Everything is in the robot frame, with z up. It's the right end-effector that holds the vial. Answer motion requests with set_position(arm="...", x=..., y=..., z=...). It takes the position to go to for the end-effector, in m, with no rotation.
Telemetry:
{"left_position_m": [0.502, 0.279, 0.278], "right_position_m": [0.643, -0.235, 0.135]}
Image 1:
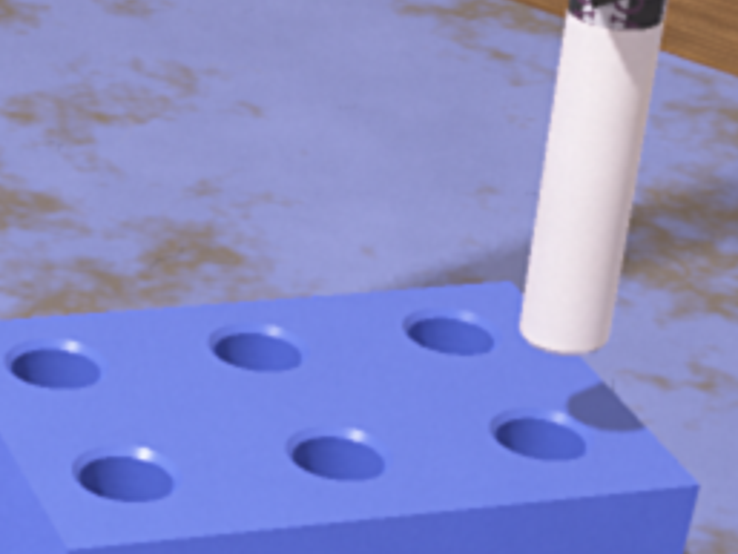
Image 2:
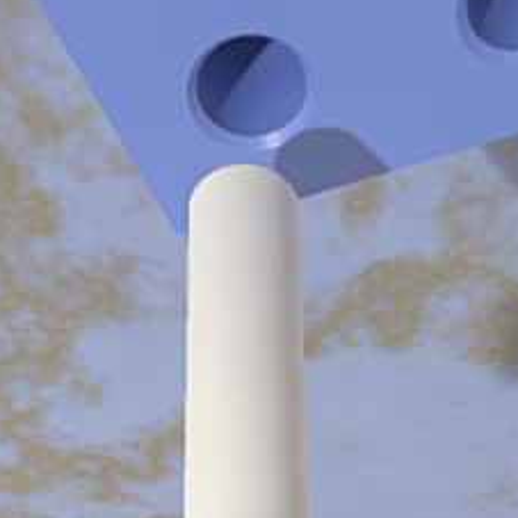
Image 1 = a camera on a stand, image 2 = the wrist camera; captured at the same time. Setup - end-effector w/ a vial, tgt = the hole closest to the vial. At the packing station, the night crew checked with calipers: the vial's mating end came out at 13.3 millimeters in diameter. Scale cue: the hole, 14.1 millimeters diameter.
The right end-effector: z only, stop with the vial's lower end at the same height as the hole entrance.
set_position(arm="right", x=0.643, y=-0.235, z=0.118)
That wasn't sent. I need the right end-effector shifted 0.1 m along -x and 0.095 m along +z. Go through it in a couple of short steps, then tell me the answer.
Now at [0.643, -0.235, 0.135]
Move by [-0.100, 0.000, 0.095]
x: 0.643 - 0.100 = 0.543
y: -0.235 + 0.000 = -0.235
z: 0.135 + 0.095 = 0.230
Answer: set_position(arm="right", x=0.543, y=-0.235, z=0.230)
